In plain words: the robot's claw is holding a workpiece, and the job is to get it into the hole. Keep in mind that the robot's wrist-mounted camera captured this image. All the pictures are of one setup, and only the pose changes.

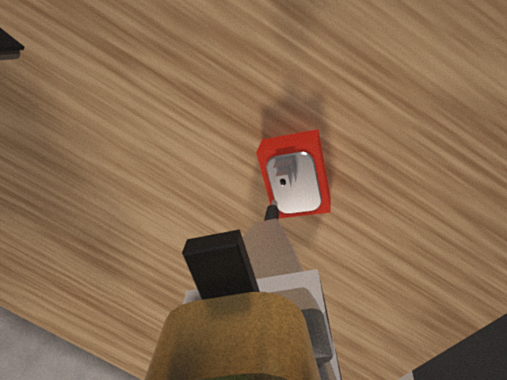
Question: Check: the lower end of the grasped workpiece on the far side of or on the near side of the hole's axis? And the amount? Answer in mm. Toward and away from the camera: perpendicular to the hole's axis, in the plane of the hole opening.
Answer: 1.3 mm to the far side
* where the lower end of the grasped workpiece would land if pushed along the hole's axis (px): [279, 183]

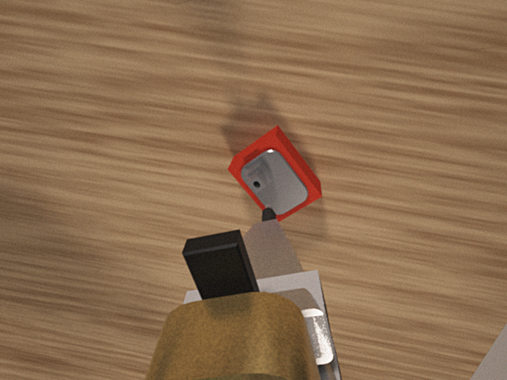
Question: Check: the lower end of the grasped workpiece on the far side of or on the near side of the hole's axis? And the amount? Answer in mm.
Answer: 0.8 mm to the far side
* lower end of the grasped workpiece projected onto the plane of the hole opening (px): [272, 189]

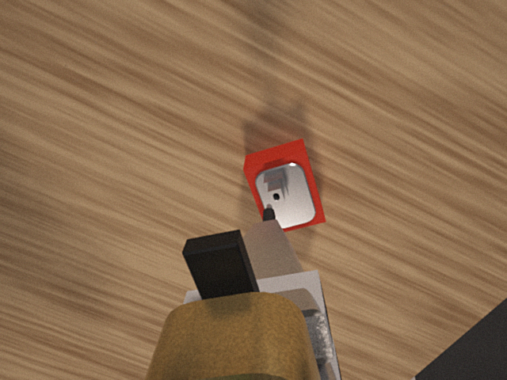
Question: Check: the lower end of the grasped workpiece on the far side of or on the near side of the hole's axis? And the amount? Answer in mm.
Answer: 1.2 mm to the far side
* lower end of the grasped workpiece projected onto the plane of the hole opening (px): [269, 198]

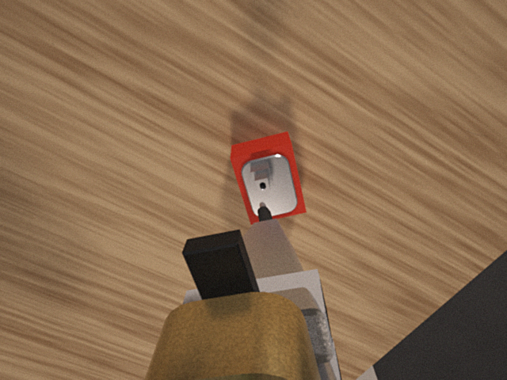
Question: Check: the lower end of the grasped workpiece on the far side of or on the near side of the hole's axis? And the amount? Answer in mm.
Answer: 1.7 mm to the far side
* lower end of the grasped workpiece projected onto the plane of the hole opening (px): [261, 188]

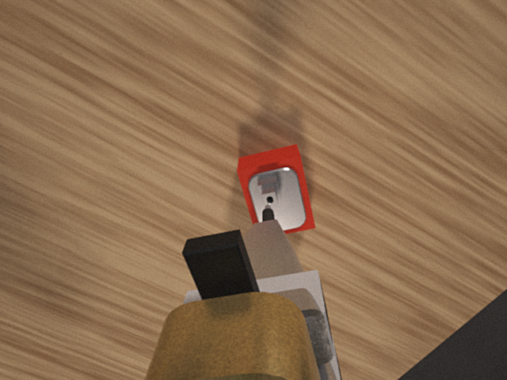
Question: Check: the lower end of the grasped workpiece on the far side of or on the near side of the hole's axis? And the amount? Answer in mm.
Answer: 0.3 mm to the far side
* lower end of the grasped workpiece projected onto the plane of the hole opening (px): [267, 200]

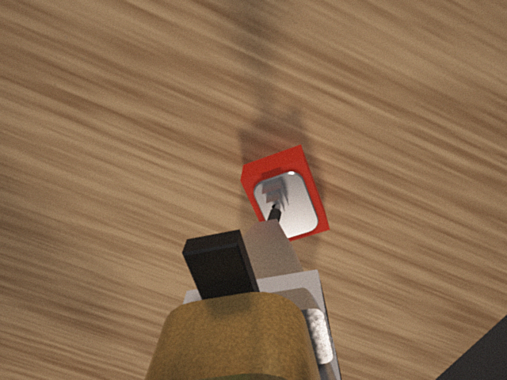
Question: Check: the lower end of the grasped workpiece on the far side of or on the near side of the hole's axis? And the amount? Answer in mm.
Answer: 0.5 mm to the near side
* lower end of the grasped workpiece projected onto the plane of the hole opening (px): [277, 207]

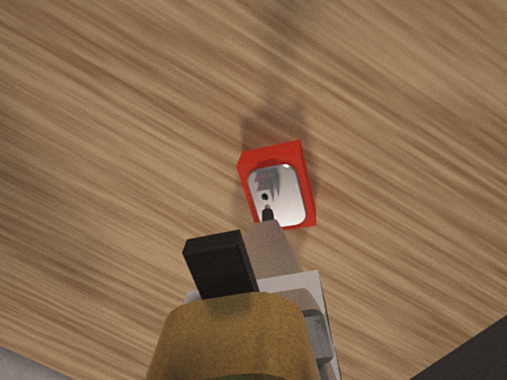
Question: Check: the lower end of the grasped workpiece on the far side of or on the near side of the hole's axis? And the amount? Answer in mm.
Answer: 1.4 mm to the far side
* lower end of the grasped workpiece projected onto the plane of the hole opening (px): [269, 200]

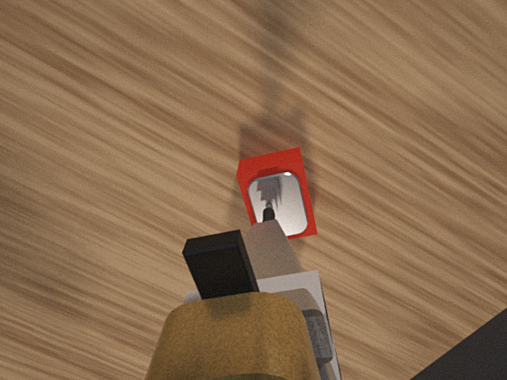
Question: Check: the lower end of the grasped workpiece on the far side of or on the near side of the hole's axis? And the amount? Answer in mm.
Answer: 0.0 mm
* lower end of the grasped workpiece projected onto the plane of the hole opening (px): [269, 206]
